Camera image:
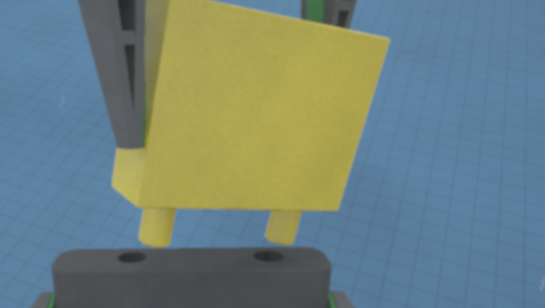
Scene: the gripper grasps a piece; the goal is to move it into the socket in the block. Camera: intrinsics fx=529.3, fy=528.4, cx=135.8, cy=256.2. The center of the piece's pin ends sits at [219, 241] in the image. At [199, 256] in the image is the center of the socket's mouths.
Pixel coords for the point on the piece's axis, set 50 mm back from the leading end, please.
[266, 35]
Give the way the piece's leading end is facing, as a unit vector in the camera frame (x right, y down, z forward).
[-0.15, 0.92, 0.37]
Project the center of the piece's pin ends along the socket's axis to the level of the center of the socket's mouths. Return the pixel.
[219, 269]
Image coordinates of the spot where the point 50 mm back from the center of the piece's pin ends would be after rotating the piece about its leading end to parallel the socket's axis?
[222, 33]
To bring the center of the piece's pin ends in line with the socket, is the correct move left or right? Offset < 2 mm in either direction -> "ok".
Left
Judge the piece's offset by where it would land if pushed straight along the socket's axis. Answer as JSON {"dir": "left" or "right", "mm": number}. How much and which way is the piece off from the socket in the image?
{"dir": "right", "mm": 5.5}
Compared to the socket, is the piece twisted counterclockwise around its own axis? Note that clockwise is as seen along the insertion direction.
Yes
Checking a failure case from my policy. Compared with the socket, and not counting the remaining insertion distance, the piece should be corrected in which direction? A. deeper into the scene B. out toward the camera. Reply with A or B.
A
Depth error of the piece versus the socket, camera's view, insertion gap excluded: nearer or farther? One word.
nearer
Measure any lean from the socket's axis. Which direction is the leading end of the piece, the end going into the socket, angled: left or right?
left
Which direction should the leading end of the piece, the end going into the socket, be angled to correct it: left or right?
right
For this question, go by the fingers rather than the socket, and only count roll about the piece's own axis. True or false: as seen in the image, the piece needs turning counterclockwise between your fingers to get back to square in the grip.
True
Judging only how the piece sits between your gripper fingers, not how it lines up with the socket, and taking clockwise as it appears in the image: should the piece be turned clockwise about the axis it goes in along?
No
